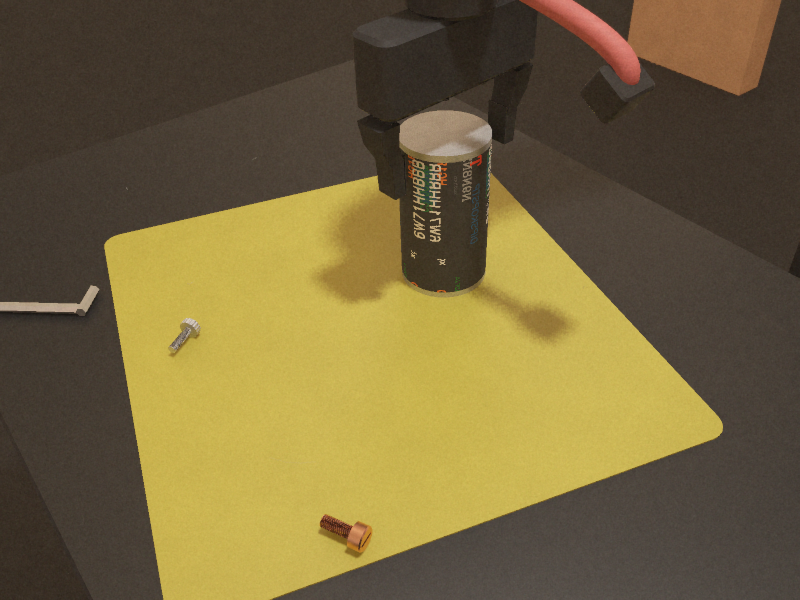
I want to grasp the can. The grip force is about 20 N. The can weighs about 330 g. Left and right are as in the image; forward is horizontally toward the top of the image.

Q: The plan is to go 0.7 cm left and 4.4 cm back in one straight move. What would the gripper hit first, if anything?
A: The can
